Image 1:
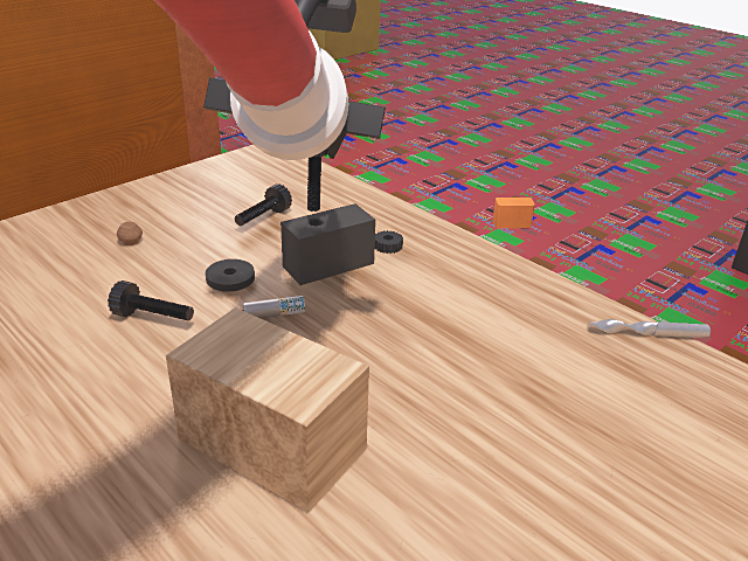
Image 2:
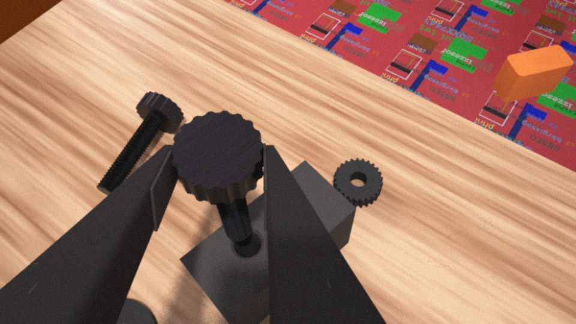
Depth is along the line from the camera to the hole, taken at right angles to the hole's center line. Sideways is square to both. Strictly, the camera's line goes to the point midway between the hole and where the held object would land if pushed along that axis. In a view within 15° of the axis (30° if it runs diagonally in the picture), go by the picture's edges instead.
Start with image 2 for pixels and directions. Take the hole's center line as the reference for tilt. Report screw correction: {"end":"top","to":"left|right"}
{"end":"top","to":"left"}
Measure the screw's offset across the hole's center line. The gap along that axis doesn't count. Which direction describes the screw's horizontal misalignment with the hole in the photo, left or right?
Left
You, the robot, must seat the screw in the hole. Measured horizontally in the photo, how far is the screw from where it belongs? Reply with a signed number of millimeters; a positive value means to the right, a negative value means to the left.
-1.6 mm
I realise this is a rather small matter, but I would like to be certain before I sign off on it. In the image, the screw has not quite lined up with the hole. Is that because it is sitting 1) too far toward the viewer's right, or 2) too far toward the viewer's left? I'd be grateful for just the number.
2
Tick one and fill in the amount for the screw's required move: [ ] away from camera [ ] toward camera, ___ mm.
Toward camera, 3.4 mm
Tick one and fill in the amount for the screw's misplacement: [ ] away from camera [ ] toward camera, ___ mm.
Away from camera, 3.4 mm
